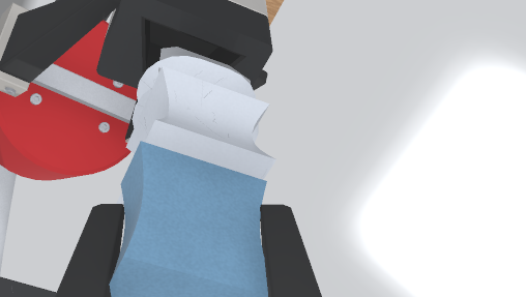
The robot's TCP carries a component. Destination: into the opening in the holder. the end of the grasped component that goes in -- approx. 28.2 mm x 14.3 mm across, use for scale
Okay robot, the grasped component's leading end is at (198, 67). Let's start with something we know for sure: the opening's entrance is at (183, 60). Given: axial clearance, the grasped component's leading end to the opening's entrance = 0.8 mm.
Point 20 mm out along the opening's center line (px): (180, 98)
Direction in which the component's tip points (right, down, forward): [0.01, -0.62, 0.78]
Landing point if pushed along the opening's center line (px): (198, 65)
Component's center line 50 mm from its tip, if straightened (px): (193, 178)
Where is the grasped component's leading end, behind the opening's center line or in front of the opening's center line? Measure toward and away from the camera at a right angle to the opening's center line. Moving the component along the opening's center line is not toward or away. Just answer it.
Behind
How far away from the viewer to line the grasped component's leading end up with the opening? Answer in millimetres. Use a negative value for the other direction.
-1.6
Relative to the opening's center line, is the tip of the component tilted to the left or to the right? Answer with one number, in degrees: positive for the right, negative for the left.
0
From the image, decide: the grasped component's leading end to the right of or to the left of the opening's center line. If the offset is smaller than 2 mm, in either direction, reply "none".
Right
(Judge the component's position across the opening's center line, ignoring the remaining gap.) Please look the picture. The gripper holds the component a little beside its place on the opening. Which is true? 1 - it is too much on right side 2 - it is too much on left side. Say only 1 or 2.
1
